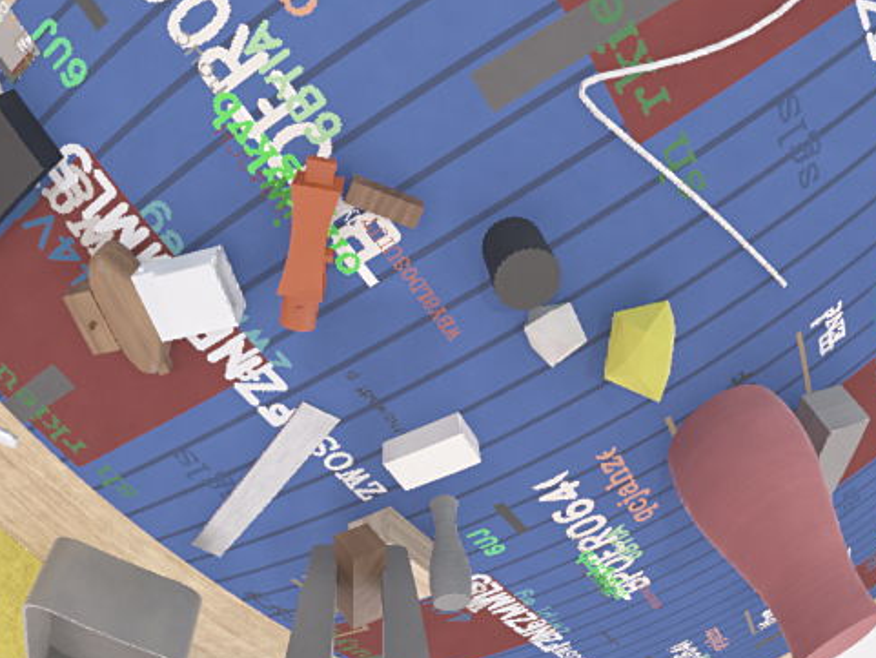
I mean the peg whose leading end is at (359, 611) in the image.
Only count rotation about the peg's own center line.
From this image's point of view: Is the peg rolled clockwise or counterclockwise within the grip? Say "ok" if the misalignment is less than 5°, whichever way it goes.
Counterclockwise
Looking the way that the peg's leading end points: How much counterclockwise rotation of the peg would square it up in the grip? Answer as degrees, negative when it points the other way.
-31
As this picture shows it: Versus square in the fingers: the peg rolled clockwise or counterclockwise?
Counterclockwise
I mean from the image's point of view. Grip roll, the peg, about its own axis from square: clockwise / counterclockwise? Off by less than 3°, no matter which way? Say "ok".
Counterclockwise
